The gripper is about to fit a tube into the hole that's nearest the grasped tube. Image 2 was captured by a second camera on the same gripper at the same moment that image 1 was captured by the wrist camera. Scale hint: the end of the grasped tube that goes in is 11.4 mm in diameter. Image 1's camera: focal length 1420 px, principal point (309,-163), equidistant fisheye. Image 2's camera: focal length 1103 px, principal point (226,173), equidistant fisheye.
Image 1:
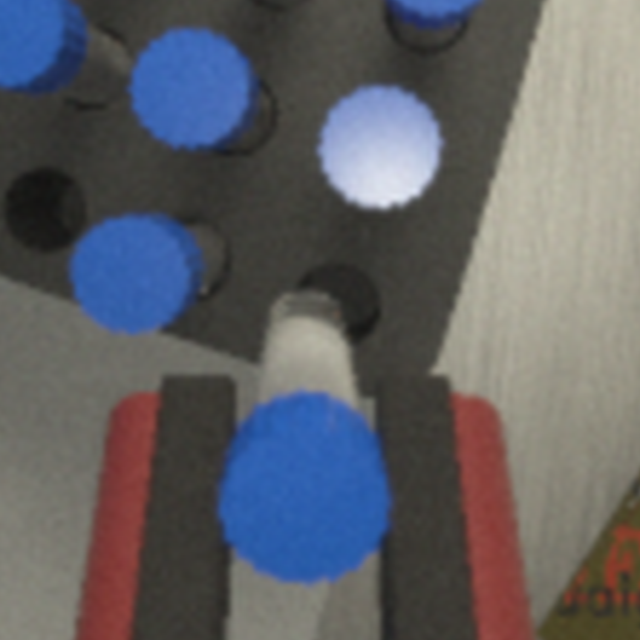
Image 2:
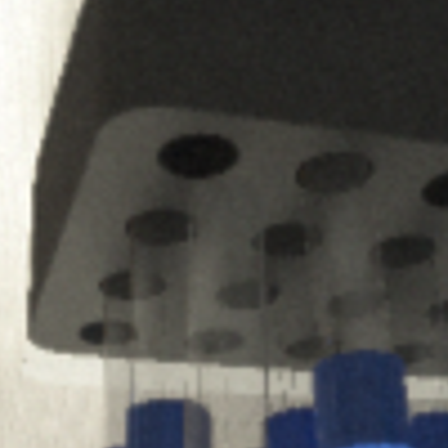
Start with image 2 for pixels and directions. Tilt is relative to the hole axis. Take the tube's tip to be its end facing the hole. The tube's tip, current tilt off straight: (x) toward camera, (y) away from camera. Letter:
y
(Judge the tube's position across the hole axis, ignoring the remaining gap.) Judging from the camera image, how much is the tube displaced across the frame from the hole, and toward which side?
4.1 mm toward the right
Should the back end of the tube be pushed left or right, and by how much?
Right, 3.2°
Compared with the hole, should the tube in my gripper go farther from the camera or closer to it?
It should go farther from the camera.
